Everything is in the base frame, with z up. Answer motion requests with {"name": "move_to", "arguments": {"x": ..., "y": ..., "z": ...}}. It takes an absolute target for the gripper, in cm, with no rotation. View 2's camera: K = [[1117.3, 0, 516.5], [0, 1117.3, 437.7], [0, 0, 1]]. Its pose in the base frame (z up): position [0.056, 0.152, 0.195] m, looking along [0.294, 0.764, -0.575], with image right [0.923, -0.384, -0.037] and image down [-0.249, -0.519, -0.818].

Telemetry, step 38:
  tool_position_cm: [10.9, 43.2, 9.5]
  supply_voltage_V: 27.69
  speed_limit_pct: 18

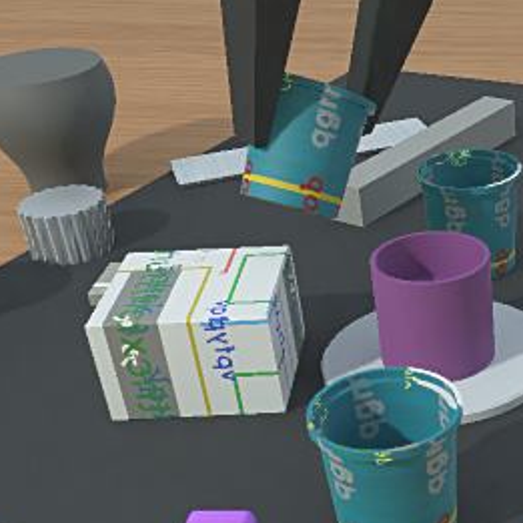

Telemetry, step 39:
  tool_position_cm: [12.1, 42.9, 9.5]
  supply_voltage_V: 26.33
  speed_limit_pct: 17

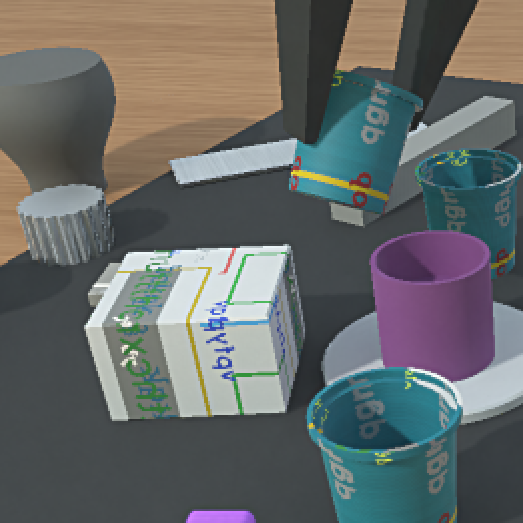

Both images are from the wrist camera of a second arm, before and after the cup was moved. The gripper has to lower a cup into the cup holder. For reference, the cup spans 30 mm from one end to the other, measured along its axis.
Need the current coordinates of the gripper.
[12.1, 42.9, 9.5]
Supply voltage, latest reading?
26.33 V
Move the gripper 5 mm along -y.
{"name": "move_to", "arguments": {"x": 12.1, "y": 42.4, "z": 9.5}}
